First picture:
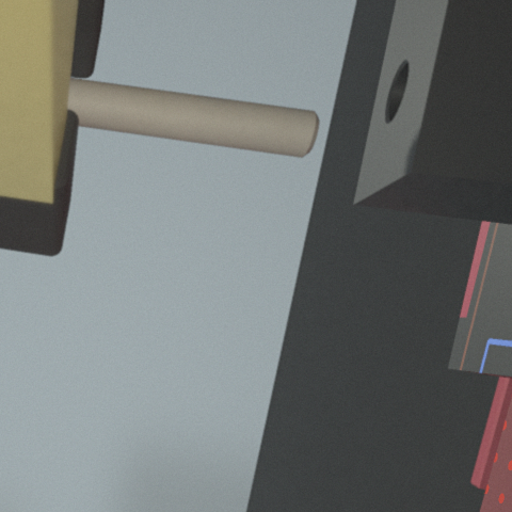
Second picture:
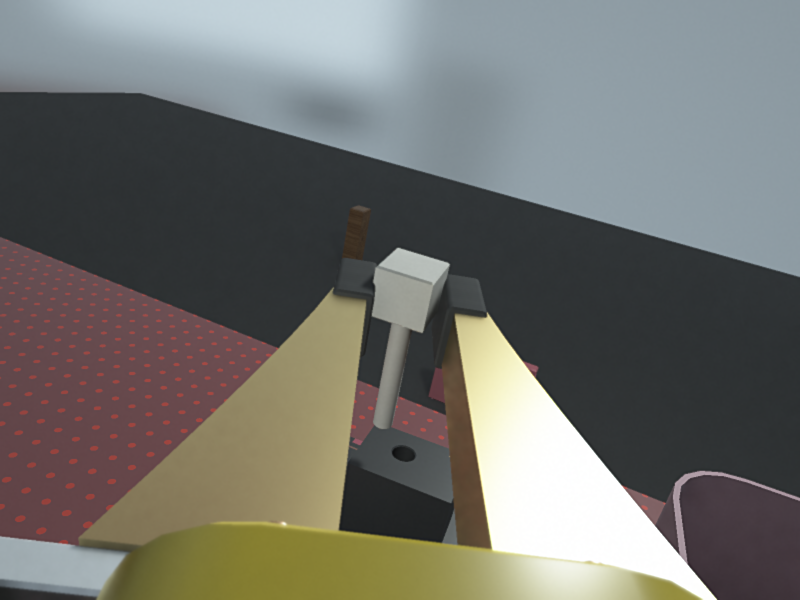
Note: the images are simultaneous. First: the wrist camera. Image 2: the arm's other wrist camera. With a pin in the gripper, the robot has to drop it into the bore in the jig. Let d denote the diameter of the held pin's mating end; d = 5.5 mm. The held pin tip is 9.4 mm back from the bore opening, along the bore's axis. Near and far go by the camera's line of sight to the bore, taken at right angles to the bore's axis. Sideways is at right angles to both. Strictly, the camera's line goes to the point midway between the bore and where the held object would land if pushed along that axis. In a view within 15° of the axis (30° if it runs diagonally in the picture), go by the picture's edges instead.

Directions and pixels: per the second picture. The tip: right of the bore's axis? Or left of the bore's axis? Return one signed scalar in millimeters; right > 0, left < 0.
-7.7
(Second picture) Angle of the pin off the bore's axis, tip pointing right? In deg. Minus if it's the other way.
1
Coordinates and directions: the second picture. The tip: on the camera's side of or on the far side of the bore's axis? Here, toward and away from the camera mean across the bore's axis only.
camera's side
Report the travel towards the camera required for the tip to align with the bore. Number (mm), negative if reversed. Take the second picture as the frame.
-1.9
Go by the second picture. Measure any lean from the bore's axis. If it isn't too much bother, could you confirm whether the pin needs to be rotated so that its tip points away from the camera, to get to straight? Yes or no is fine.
No
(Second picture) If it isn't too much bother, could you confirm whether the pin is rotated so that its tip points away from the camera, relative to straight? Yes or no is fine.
Yes
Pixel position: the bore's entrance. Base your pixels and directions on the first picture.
(396, 92)
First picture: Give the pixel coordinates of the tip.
(312, 135)
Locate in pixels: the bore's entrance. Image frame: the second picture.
(403, 453)
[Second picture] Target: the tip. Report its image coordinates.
(382, 424)
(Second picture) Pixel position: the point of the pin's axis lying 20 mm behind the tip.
(394, 365)
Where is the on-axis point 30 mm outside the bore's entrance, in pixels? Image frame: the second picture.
(425, 364)
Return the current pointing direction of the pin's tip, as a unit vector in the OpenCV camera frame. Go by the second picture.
[-0.17, 0.87, 0.46]
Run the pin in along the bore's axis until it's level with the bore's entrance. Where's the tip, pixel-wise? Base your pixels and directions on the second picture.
(376, 451)
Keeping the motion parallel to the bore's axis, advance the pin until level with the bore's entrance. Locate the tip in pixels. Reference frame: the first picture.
(393, 144)
